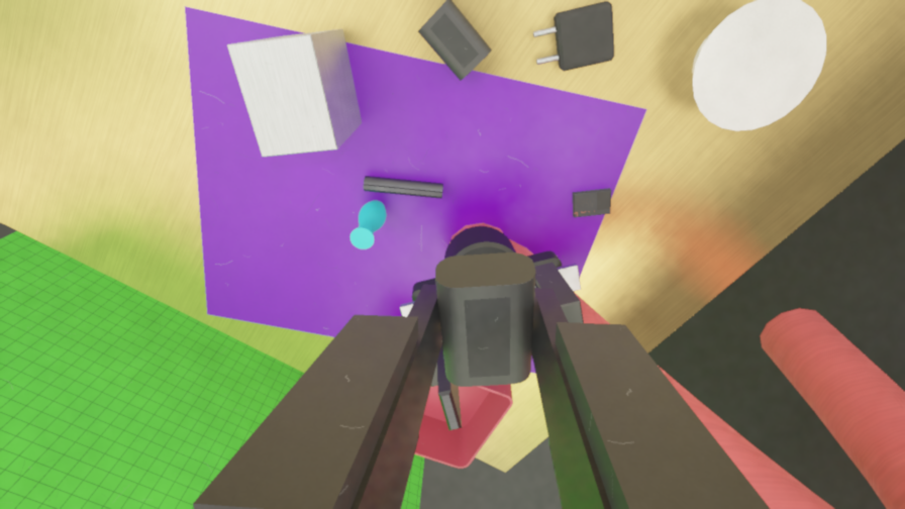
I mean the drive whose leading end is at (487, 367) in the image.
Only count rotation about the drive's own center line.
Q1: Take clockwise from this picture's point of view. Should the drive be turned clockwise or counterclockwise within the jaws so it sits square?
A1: Clockwise
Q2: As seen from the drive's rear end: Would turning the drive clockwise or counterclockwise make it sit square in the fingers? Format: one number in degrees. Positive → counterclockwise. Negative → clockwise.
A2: -6
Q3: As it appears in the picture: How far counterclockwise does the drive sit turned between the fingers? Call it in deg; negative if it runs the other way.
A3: 6
